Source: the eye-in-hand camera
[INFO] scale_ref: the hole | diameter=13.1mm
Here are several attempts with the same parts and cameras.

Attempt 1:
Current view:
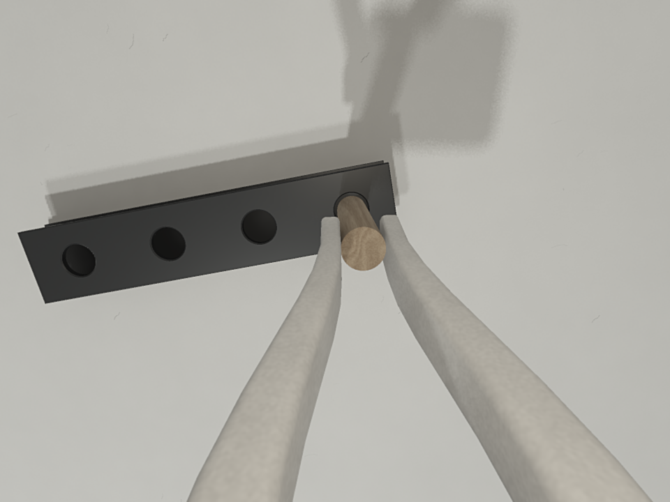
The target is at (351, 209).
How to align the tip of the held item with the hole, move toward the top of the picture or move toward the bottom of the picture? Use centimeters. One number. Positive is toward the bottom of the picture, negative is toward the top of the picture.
0.00

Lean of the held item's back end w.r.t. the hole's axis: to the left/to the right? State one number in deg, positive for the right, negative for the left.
0

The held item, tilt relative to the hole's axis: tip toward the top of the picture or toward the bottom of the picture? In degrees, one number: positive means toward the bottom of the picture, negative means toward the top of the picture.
0
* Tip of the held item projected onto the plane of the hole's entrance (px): (351, 209)

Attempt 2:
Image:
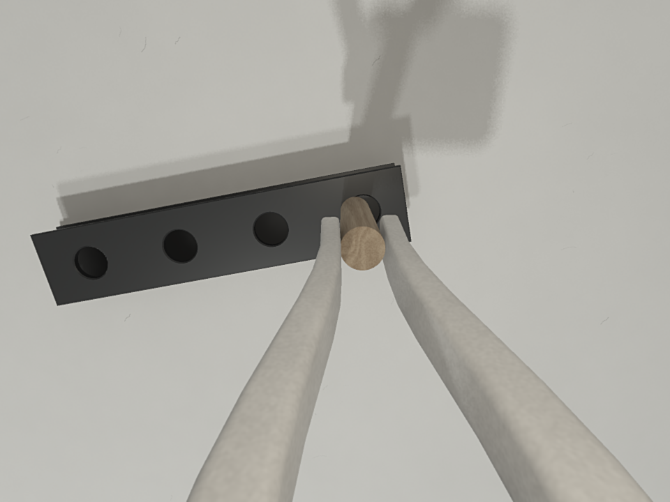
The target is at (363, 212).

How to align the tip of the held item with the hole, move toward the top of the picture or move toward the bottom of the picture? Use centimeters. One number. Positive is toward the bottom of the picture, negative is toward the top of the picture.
+0.07

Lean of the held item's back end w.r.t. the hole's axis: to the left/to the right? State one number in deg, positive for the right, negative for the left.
-1

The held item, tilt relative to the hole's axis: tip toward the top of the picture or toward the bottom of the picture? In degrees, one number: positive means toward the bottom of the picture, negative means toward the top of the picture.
0
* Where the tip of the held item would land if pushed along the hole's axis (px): (354, 210)

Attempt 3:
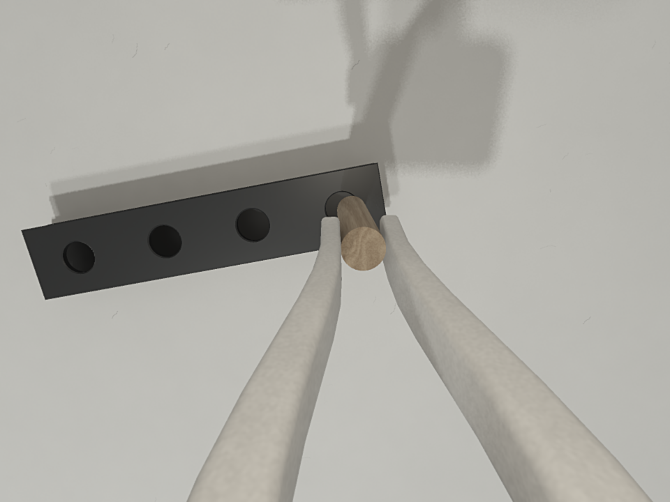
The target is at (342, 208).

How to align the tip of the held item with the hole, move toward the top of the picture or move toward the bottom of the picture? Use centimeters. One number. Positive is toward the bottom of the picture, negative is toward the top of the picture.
0.00

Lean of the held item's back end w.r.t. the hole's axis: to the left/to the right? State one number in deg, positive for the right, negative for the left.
+1

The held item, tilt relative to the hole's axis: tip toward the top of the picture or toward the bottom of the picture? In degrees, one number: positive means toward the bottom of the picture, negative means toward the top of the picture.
-3
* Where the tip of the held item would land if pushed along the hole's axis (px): (351, 208)

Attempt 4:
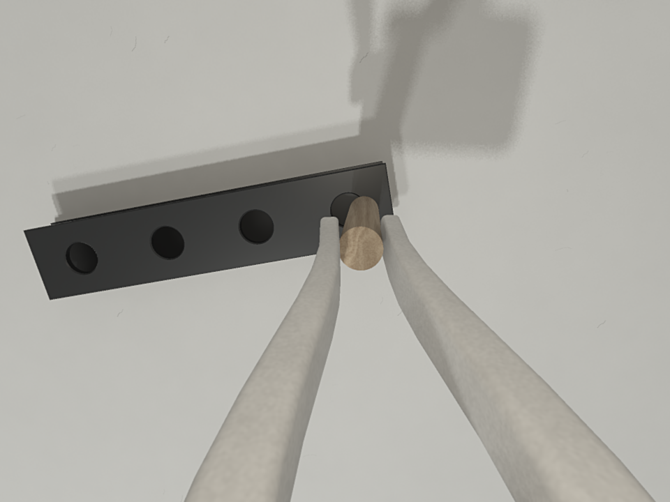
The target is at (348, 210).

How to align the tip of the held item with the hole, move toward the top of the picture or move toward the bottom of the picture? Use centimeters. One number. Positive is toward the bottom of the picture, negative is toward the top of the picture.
0.00

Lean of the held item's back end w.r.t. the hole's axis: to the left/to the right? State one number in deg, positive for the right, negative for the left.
-3

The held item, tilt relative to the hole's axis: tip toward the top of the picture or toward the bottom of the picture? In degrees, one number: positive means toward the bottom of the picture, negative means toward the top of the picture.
0
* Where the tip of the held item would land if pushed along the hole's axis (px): (363, 210)

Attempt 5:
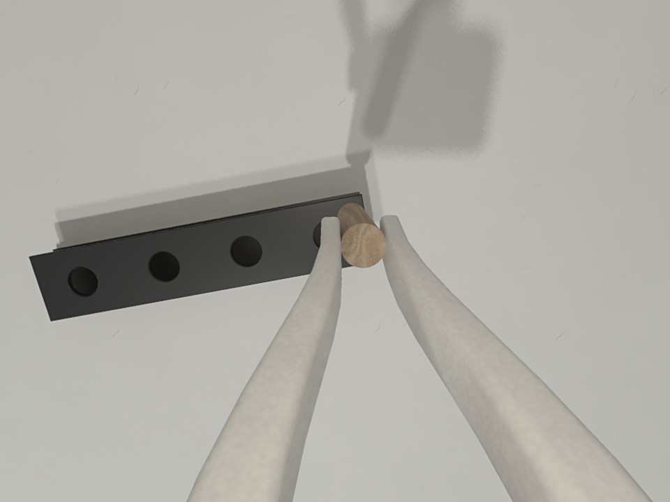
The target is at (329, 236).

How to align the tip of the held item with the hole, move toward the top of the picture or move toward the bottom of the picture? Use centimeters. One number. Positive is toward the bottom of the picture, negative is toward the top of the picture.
+1.00

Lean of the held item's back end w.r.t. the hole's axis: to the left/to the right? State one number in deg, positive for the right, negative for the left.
0

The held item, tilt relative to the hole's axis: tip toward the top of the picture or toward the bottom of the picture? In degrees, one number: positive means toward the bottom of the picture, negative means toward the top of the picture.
0
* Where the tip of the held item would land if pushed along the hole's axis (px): (349, 212)

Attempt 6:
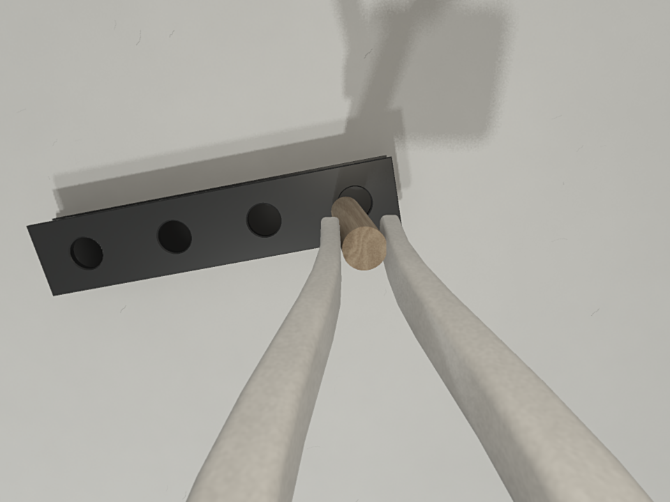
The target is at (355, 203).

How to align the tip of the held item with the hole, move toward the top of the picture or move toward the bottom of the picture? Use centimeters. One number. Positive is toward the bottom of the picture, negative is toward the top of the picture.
-0.23

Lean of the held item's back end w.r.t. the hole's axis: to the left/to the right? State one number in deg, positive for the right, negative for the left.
+2

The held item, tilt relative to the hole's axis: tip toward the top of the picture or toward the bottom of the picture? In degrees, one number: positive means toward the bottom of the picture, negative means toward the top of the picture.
0
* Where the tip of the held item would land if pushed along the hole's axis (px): (345, 209)

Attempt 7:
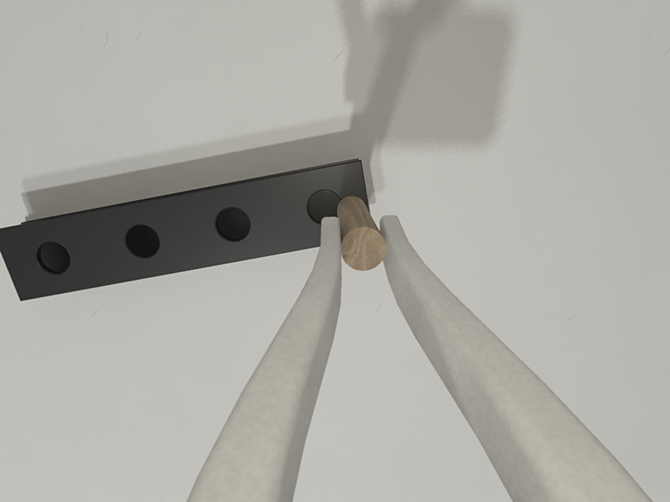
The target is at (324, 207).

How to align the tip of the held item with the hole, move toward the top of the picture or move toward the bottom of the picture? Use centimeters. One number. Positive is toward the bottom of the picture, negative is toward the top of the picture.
-0.09

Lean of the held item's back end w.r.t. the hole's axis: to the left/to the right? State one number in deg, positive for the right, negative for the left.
0

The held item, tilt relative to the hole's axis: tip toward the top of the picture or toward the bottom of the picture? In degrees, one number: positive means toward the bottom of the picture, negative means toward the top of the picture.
0
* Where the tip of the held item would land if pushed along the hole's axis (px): (351, 209)

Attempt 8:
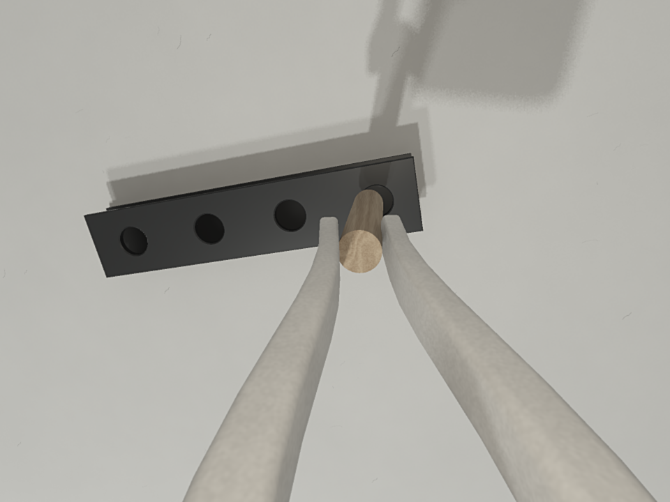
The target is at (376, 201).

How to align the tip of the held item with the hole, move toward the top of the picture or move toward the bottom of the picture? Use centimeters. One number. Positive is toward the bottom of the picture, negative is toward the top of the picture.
+0.11

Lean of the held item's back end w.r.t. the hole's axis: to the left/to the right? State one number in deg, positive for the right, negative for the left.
0

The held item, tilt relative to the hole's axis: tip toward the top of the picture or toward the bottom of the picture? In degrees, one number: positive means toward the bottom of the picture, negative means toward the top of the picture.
0
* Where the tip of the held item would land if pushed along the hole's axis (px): (369, 198)
